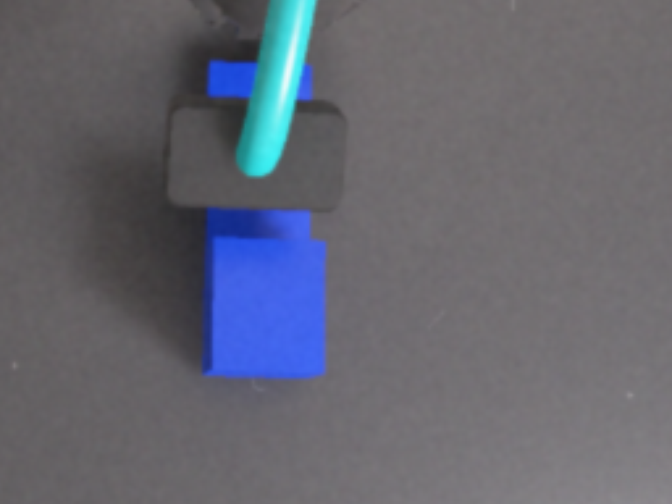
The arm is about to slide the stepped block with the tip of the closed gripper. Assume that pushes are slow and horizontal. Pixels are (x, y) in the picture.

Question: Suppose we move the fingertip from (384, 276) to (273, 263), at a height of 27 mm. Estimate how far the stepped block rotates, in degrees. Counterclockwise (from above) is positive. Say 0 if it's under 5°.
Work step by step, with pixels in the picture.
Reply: In the picture, it goes mostly left.
The center of mass is at (260, 265).
The push's line passes through the center of mass.
Pushing left, through the center of mass, slides it with almost no turn.
Answer: 0
